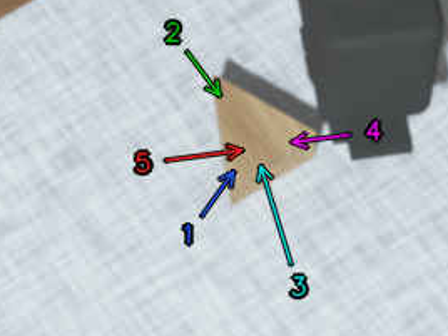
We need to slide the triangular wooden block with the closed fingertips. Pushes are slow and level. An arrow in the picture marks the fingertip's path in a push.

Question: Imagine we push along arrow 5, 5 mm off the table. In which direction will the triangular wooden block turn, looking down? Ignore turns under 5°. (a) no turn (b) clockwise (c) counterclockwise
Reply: a
